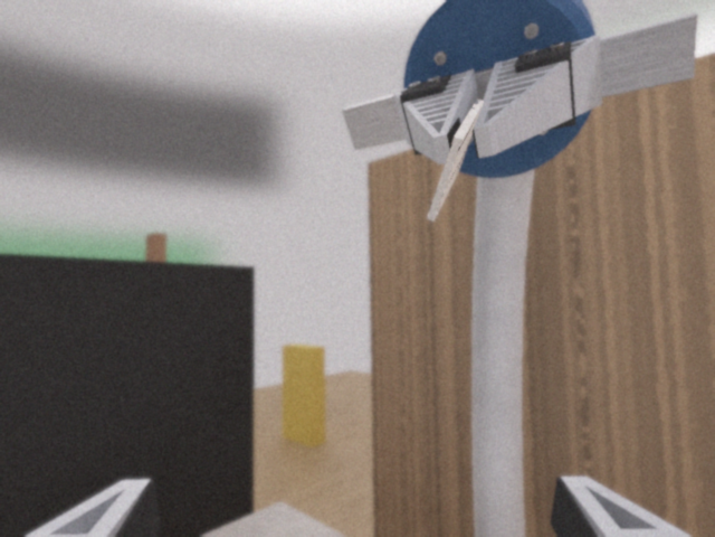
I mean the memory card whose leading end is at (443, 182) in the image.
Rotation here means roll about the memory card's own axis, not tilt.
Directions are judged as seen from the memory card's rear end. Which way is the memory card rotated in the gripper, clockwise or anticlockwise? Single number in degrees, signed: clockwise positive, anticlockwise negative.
-30.2
